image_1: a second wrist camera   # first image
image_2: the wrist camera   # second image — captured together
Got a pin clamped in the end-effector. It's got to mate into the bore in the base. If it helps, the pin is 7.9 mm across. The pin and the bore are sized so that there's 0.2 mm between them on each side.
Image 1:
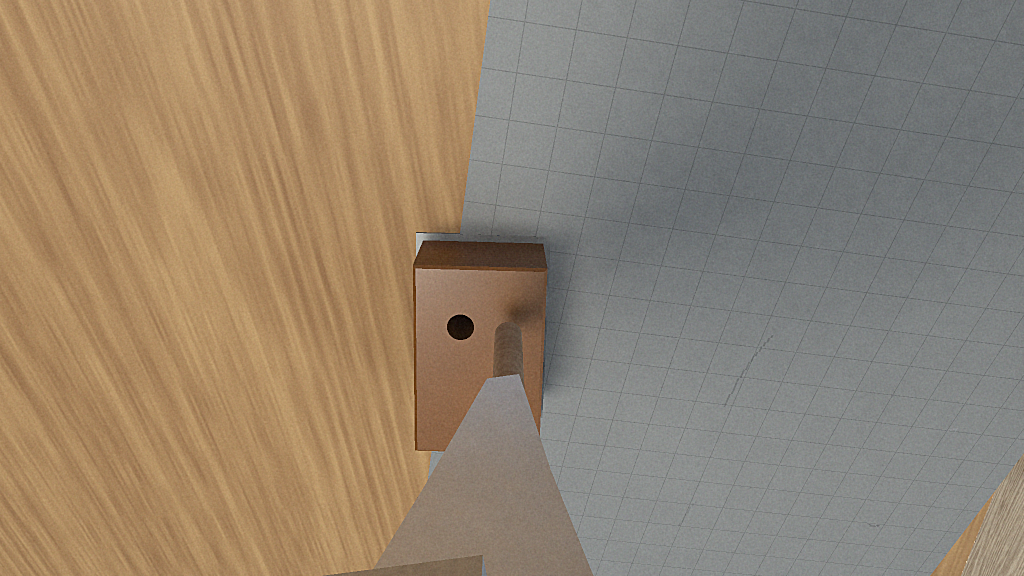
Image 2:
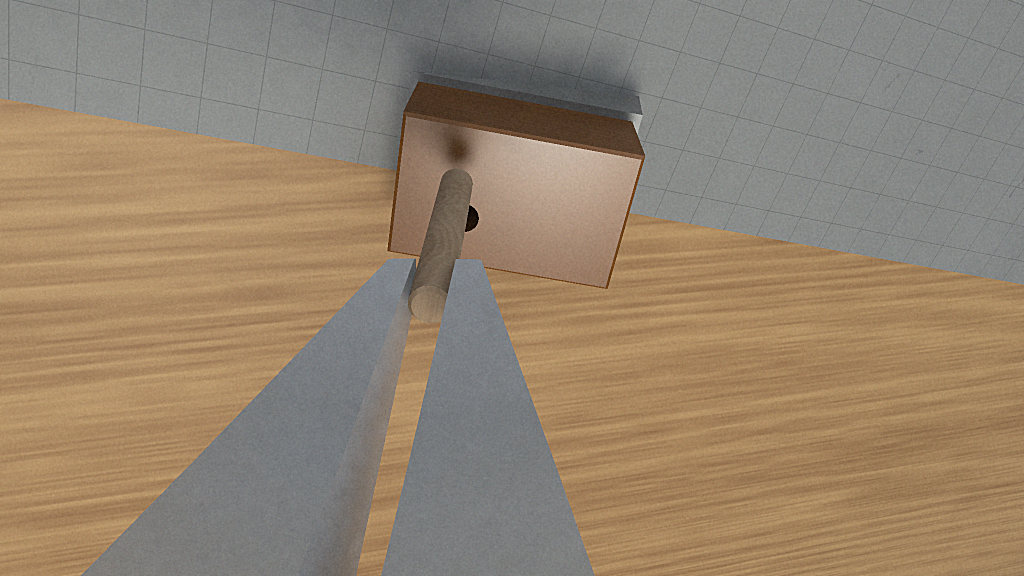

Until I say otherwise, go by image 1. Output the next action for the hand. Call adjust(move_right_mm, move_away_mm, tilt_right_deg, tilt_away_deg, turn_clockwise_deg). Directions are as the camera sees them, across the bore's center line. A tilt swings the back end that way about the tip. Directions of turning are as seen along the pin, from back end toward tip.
adjust(-14.4, 3.8, 0, 0, 0)
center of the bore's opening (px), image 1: (460, 327)
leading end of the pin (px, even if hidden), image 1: (508, 333)
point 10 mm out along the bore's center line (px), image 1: (458, 339)
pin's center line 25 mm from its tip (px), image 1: (508, 368)
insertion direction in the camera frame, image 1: [0.00, -0.31, 0.95]
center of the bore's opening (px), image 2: (463, 217)
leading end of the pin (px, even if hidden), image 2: (457, 182)
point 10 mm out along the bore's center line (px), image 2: (460, 233)
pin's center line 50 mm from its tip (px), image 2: (435, 280)
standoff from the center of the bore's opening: 11.7 mm
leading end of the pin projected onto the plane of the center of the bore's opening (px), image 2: (460, 165)
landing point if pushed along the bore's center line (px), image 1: (508, 319)
